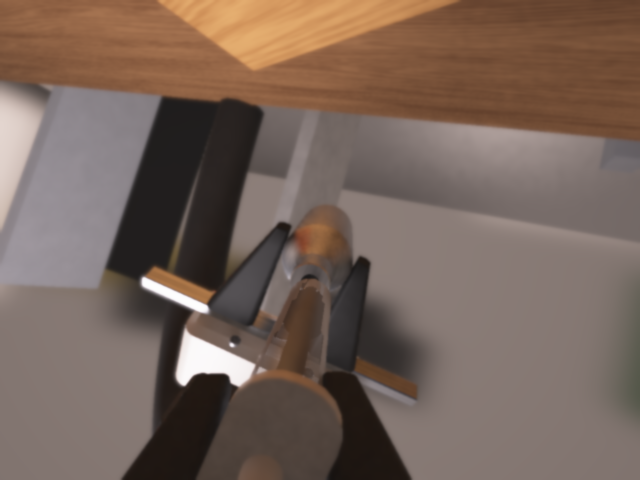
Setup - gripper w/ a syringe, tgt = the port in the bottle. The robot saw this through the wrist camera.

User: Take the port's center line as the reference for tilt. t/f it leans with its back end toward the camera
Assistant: true
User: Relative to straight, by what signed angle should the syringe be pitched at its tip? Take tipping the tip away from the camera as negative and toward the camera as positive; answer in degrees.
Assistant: +4°
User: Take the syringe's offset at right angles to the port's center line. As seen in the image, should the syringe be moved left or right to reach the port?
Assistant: Left
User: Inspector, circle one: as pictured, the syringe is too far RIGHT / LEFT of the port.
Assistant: Right
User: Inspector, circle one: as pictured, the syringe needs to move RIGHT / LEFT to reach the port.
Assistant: Left
